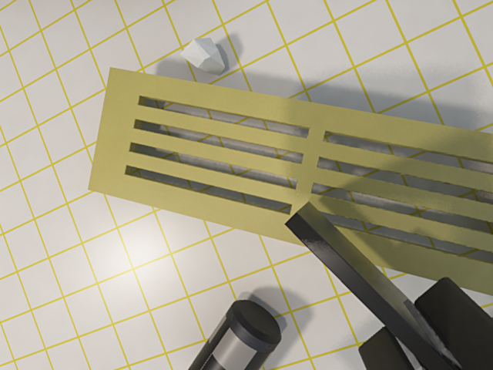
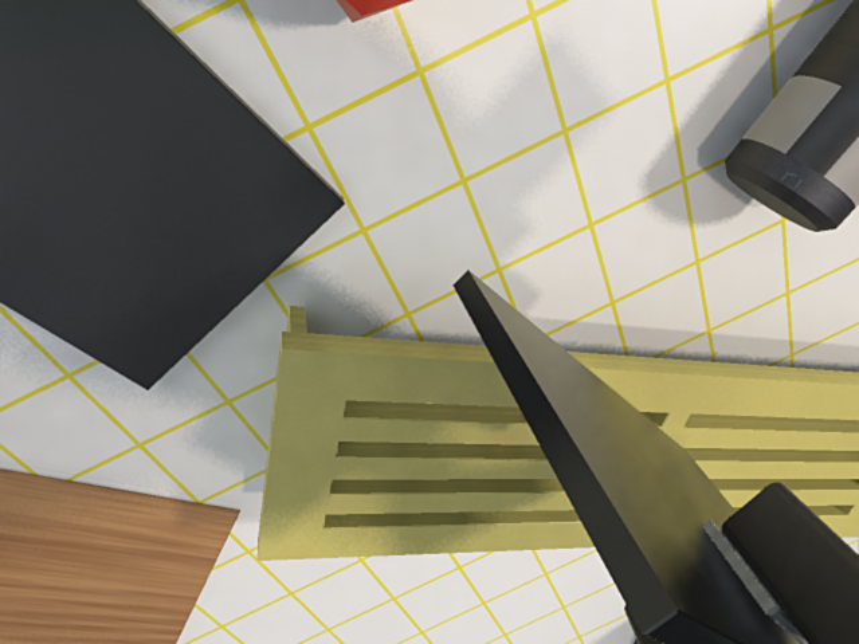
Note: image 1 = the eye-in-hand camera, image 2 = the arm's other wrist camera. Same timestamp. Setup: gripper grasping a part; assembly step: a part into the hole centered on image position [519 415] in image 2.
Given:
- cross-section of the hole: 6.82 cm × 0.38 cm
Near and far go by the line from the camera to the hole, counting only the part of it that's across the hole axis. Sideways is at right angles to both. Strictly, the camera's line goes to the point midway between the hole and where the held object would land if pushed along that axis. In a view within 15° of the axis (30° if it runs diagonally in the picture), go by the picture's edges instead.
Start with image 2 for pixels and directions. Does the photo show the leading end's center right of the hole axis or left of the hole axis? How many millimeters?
Right, 14.1 mm
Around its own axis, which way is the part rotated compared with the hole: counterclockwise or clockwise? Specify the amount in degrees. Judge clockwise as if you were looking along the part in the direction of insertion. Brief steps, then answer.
Across its leading end, its midline runs from [580, 386] to [594, 374]
Matched to the hole, that would run from [584, 387] to [590, 372]
So it's rolled about 32° clockwise
Answer: Clockwise, 32°
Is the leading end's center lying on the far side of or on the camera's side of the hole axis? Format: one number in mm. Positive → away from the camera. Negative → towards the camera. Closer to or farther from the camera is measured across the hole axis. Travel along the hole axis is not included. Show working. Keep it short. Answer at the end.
Image 2: leading end at [587, 380], hole at [519, 415]
Image 1: leading end at [380, 278], hole at [405, 237]
Let g be the gap along the axis, d the offset away from image 2's camera, and s the offset to the right in image 2
s ≈ 14.1 mm
In image 2 it looks 0.1 mm out along the axis: 0.71 g + 0.71 d - 0.06 s = 0.1
In image 1 it looks 2.2 mm out along the axis: 0.27 g - 0.89 d - 0.37 s = 2.2
Solving: g = 7.4 mm, d = -6.1 mm
Answer: -6.1
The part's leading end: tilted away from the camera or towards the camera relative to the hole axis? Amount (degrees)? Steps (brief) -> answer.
If it were straight, the part would be seen about 45° from end-on
It's seen about 47° from end-on
Its rear end leans 47 - 45 = 2° away from the camera, so its leading end points towards the camera
Answer: Towards, 2°
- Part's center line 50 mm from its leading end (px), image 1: [425, 349]
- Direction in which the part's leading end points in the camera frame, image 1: [0.22, 0.01, 0.97]
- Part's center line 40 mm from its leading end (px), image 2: [734, 580]
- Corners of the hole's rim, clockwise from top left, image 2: [347, 401], [668, 413], [661, 427], [344, 417]
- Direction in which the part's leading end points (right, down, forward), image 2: [-0.23, -0.53, 0.82]
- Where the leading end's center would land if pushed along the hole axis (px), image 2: [570, 357]
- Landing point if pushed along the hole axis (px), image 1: [377, 272]
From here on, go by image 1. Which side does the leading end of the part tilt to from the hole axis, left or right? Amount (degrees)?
Right, 1°
